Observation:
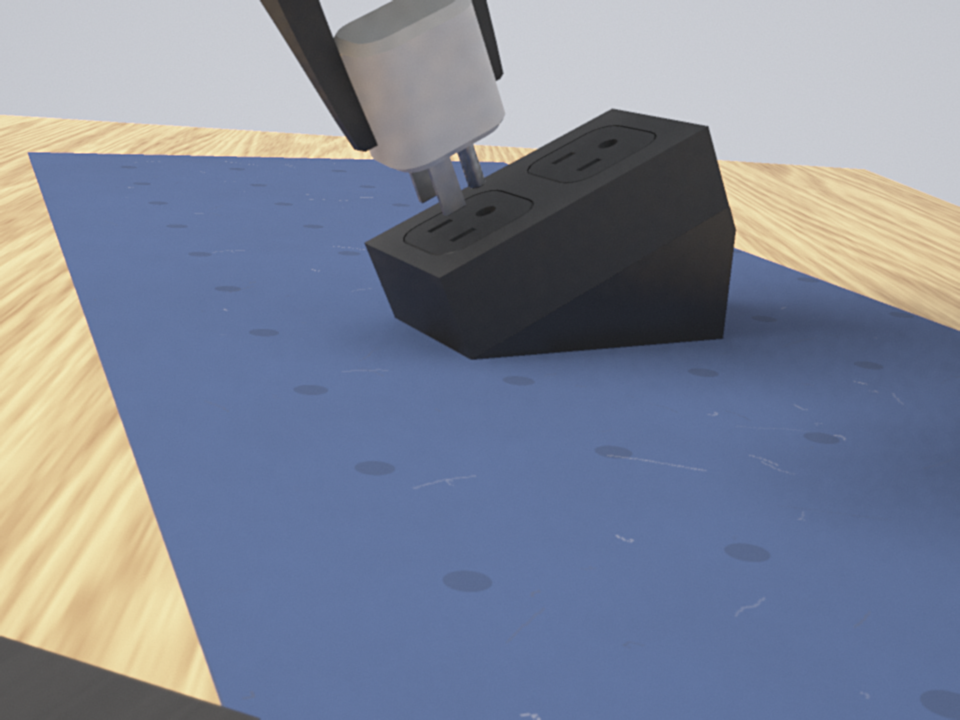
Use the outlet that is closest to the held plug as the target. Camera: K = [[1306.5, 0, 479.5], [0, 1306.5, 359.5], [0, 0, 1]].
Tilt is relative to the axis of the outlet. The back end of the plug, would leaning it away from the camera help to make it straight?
Yes
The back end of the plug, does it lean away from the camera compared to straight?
No
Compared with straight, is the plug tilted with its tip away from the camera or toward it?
It's tilted with its tip away from the camera.
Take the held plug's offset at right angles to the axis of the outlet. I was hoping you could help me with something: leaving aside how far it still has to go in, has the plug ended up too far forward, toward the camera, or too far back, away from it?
back
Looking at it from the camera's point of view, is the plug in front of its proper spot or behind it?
behind
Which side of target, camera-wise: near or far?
Far.
